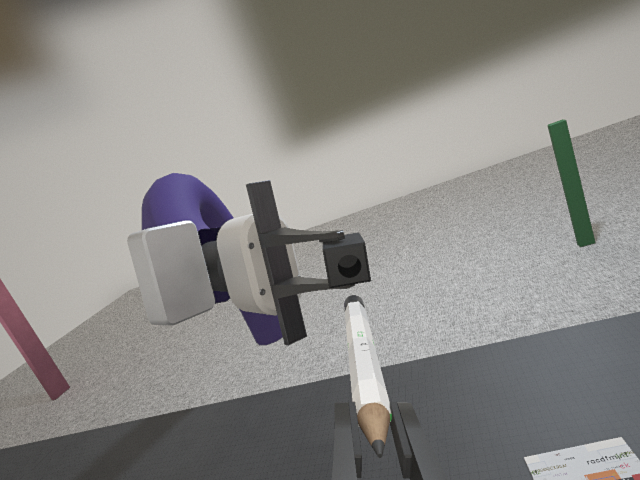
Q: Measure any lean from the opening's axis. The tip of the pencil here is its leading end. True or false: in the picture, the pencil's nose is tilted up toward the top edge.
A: False
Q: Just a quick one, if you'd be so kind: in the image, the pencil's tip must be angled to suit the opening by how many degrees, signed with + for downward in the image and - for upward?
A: -2°
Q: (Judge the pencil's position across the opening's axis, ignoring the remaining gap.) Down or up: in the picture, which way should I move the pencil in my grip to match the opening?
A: up
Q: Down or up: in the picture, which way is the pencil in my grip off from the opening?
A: down
